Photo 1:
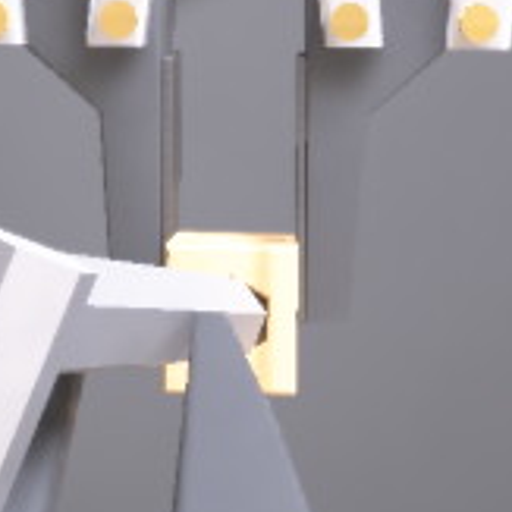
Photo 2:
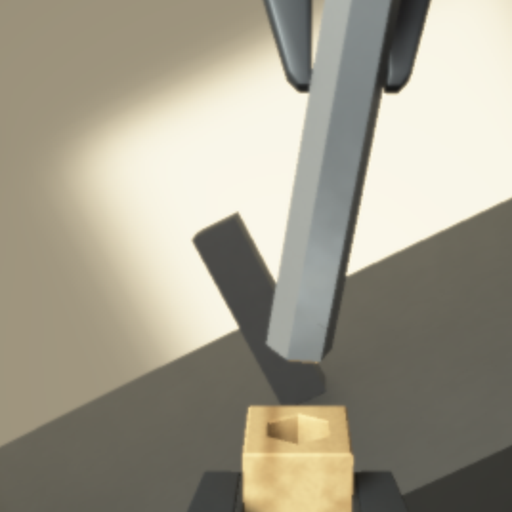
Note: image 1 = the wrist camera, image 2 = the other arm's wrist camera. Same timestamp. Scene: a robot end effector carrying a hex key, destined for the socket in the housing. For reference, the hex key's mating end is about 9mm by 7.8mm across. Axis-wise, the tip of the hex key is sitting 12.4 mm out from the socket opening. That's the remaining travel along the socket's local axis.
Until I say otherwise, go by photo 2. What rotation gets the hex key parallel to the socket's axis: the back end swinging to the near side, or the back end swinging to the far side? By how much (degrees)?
6° to the far side
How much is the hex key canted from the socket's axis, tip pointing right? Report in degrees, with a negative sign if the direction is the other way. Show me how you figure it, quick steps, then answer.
Tip at (298, 350)
30 mm back along its center line: (338, 135)
If it were straight, that would be at (298, 128)
The difference has a component of 38.8 px right
At about 8.05 px/mm, that's 38.8 / 8.05 = 4.8 mm
Its back end leans asin(4.8 / 30) = 9° that way, so its tip points left
Answer: -9
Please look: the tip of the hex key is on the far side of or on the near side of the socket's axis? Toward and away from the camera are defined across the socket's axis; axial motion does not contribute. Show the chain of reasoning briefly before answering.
Tip at (298, 350), socket at (297, 428)
Gap along the axis ≈ 12.4 mm
Pushed straight in, it lands at (298, 432)
Its miss has a component of 4.2 px to the near side
Scale that way ≈ 3.06 px/mm
Offset = 4.2 / 3.06 = 1.4 mm
Answer: near side
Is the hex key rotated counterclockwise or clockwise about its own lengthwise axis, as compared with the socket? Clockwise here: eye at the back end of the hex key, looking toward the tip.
clockwise
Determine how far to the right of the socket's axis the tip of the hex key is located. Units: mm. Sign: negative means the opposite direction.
0.1
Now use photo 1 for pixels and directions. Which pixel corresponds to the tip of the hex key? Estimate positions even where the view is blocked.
(225, 319)
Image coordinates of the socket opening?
(230, 319)
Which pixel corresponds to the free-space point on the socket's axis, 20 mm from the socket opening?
(224, 341)
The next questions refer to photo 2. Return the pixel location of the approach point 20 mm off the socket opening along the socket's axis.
(297, 293)
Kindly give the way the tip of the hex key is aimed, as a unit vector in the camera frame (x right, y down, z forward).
[-0.16, 0.87, 0.46]
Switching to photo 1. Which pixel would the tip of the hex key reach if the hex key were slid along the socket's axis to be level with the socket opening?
(229, 307)
